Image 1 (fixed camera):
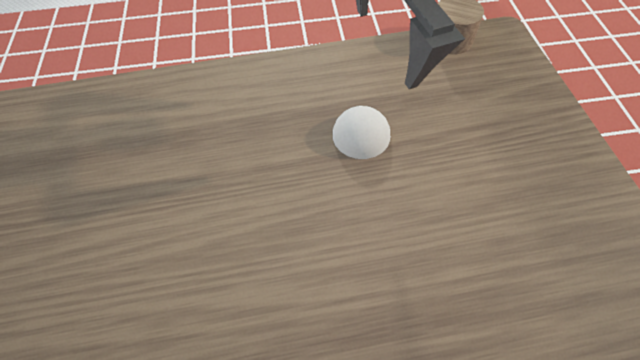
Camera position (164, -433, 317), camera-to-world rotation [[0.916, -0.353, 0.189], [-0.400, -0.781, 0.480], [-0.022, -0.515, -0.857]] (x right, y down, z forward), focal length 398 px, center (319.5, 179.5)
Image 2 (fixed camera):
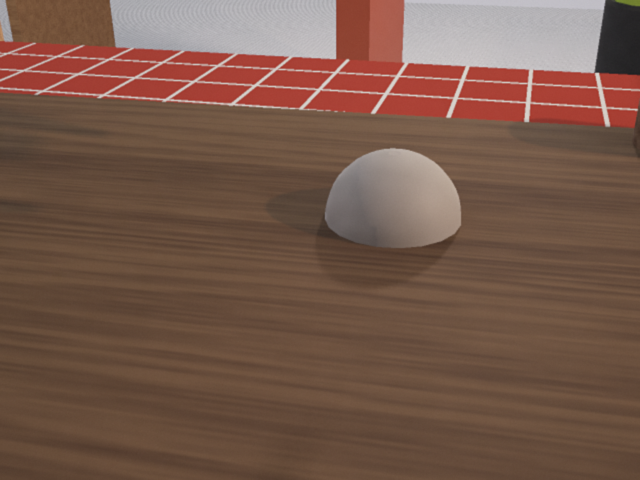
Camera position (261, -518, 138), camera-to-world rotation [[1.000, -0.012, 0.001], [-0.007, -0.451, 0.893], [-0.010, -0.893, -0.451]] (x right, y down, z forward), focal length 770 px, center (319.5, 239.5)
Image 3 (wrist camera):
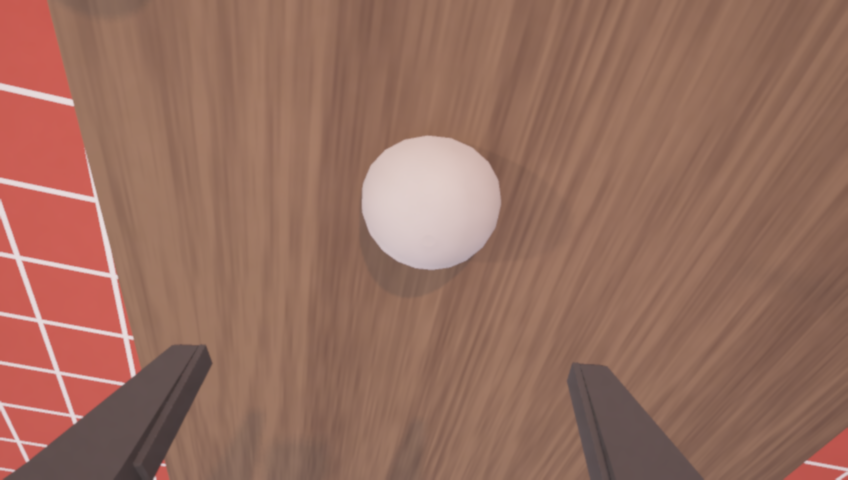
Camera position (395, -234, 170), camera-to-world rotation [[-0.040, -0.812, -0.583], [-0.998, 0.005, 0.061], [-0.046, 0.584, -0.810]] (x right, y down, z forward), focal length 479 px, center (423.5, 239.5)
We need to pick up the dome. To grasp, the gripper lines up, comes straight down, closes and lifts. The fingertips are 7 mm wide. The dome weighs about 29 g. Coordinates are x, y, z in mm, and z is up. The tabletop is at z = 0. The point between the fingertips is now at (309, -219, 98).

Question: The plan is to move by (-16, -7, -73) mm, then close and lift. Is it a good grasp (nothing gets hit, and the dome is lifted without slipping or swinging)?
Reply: No.
